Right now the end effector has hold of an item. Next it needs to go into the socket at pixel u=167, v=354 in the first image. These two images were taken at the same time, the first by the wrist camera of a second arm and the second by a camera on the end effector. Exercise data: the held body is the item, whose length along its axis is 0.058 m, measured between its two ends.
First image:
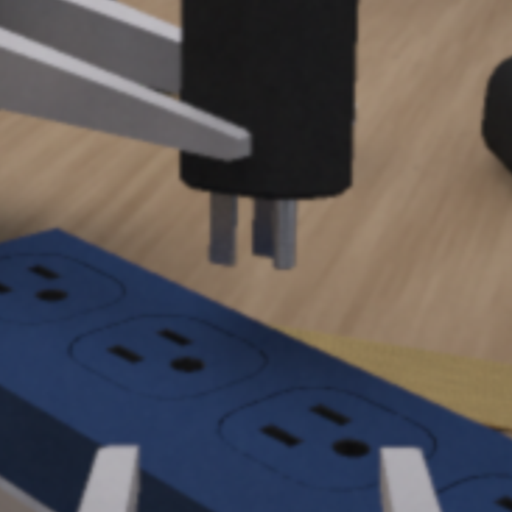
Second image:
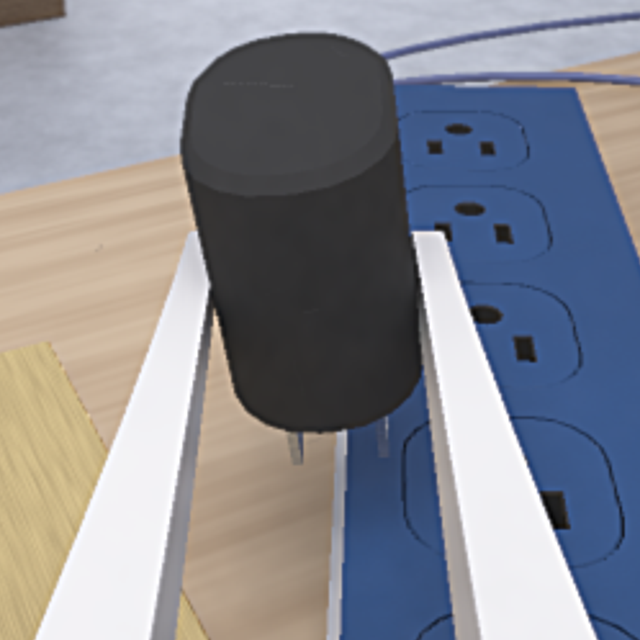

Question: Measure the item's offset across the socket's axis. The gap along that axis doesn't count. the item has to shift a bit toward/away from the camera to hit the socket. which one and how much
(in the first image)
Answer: toward, 18.9 mm
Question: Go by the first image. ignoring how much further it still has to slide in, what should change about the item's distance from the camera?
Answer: make it closer
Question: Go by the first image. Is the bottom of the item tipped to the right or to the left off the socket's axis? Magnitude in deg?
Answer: right, 1°
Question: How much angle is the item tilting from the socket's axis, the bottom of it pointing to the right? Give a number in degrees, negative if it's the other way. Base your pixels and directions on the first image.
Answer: 1
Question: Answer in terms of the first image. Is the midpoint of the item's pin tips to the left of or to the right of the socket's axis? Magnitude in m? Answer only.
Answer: right, 0.0182 m
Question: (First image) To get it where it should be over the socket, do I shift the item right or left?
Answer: left
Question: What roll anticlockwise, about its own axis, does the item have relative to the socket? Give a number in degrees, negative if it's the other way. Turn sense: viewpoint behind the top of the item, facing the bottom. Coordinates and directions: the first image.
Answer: 3
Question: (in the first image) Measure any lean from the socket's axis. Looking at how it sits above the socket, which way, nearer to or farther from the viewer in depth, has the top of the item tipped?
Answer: Away from the viewer
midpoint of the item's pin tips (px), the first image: [262, 264]
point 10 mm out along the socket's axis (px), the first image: [168, 307]
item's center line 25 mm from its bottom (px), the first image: [265, 141]
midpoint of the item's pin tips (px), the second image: [340, 421]
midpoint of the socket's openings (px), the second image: [509, 485]
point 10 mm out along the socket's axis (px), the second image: [513, 433]
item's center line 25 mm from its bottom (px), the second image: [319, 296]
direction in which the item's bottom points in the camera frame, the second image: [0.14, 0.81, 0.56]
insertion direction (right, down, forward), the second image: [0.01, 0.90, 0.43]
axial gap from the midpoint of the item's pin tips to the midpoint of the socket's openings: 0.0121 m
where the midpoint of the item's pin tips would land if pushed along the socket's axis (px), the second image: [339, 484]
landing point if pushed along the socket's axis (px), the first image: [259, 318]
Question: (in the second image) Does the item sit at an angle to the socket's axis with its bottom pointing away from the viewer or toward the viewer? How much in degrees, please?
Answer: away, 10°
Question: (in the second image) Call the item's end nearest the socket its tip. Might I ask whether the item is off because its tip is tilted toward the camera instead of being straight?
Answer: No
